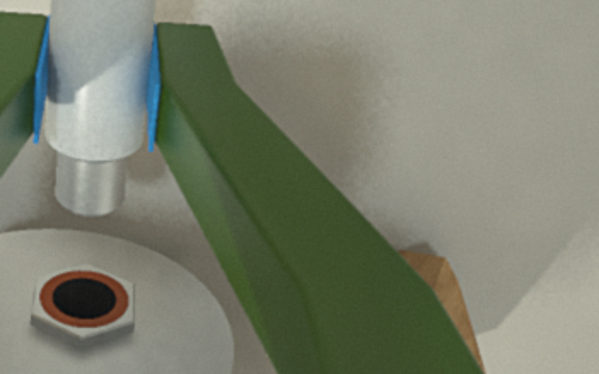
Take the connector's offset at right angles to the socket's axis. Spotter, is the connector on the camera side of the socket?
Yes
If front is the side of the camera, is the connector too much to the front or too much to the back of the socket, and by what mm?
Too much to the front, 4 mm.
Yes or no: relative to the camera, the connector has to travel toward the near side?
No
